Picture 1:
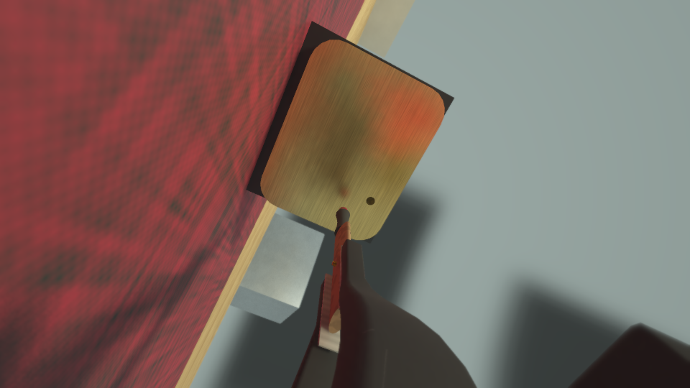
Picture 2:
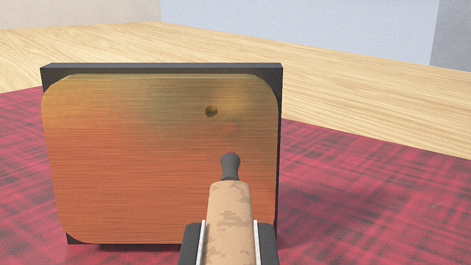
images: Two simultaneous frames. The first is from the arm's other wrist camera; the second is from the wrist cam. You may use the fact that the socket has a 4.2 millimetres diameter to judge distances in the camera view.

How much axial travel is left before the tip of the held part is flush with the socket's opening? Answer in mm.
8.8 mm
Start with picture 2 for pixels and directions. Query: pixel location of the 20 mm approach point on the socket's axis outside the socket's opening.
(207, 132)
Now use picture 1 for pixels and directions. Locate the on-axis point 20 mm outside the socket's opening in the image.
(374, 218)
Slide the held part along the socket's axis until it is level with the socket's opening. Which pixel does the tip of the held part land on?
(343, 202)
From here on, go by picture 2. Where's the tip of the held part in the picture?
(230, 154)
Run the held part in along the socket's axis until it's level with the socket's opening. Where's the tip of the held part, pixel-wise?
(230, 144)
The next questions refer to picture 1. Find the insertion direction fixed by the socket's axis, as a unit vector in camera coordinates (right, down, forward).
[0.00, -0.34, 0.94]
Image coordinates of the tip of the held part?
(343, 210)
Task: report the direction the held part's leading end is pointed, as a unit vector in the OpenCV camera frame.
[0.00, -0.34, 0.94]
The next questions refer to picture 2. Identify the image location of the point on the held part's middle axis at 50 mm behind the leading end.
(229, 251)
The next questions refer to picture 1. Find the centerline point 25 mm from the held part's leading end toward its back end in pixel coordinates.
(342, 237)
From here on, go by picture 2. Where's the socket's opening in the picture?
(211, 111)
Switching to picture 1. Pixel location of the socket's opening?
(370, 201)
